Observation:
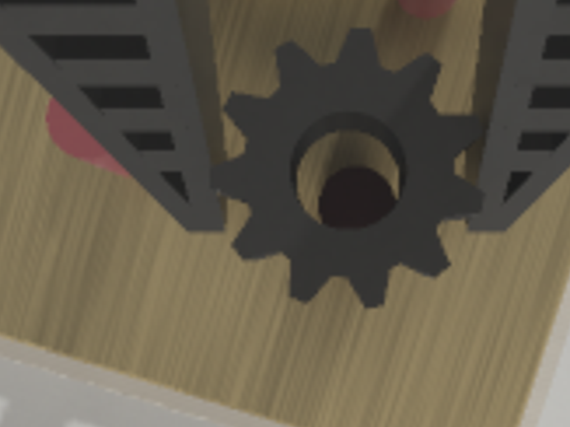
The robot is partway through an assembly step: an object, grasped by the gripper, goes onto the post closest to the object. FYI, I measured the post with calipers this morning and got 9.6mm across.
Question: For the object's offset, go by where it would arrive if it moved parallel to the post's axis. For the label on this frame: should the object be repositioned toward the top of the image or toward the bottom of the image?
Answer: Bottom
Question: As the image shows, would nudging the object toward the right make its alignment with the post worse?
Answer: No
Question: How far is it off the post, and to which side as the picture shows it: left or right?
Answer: 1.1 mm to the left
